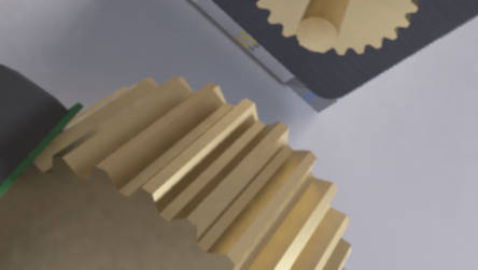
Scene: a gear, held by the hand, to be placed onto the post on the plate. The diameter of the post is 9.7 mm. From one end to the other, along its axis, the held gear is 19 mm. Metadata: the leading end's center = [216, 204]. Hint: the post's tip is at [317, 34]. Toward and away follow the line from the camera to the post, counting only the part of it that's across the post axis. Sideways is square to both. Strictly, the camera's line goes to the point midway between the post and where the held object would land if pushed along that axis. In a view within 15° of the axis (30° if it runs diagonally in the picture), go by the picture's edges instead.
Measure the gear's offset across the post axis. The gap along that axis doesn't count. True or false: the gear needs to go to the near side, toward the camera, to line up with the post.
True
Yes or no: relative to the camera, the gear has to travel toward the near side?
Yes
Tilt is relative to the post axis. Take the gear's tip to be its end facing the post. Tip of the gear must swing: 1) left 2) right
1
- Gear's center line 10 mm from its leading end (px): [170, 253]
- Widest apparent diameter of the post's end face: 42 px
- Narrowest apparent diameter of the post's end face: 34 px
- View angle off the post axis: 35°
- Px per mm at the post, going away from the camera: 3.5
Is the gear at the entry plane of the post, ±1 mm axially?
No
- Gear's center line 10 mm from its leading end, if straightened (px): [190, 261]
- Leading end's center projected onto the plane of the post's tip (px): [285, 51]
